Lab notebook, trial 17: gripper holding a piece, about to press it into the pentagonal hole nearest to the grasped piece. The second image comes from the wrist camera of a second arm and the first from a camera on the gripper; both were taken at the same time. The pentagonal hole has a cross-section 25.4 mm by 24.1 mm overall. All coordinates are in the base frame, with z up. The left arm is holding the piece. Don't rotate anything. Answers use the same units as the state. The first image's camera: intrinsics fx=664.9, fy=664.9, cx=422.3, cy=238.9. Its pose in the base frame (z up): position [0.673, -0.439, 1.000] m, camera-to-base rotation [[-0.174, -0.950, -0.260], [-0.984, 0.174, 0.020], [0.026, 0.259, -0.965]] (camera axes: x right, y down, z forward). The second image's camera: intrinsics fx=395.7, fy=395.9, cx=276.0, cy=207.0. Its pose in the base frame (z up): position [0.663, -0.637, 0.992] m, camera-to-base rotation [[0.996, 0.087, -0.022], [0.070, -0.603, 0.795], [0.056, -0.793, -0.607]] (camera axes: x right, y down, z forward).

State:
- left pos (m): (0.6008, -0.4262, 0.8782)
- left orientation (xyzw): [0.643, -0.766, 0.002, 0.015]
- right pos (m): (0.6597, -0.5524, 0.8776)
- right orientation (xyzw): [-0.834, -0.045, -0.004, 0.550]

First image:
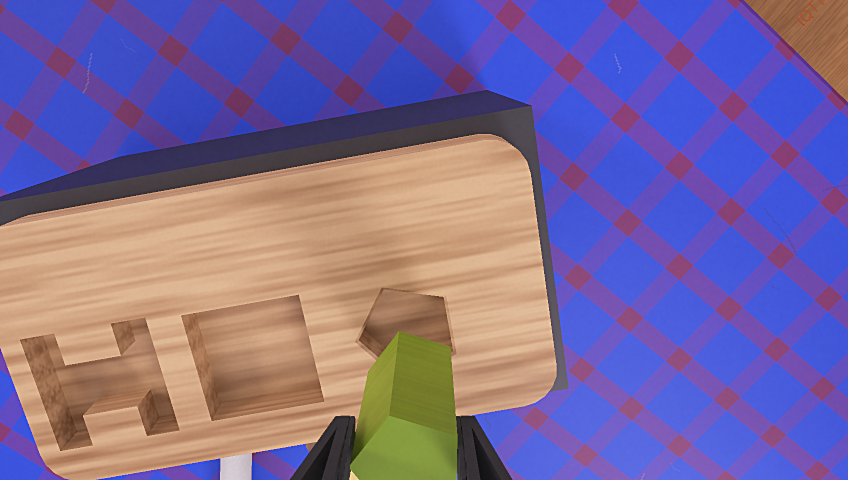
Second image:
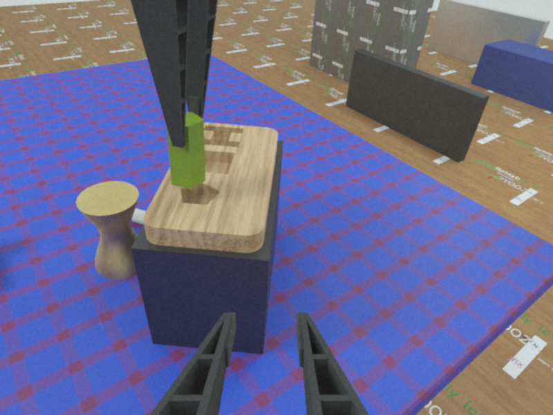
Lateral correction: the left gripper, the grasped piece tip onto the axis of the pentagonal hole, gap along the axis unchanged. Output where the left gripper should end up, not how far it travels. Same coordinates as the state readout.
(0.6071, -0.4260, 0.8782)
